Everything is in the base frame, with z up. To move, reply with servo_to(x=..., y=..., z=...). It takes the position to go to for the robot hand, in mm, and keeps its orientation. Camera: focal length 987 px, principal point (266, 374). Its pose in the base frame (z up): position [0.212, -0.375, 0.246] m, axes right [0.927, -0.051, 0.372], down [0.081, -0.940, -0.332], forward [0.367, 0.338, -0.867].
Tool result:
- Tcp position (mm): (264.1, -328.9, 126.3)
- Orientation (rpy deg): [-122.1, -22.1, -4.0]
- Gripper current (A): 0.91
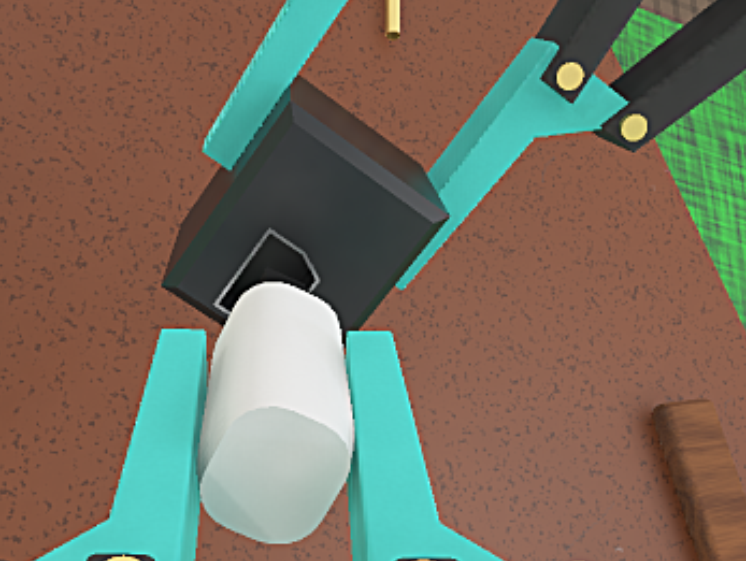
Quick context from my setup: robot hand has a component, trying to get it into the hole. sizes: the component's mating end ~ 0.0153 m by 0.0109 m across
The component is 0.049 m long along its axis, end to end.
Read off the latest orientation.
[-122.1, -22.1, -4.0]
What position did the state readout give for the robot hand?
(264.1, -328.9, 126.3)
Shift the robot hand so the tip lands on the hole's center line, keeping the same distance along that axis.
servo_to(x=262.7, y=-327.4, z=127.3)
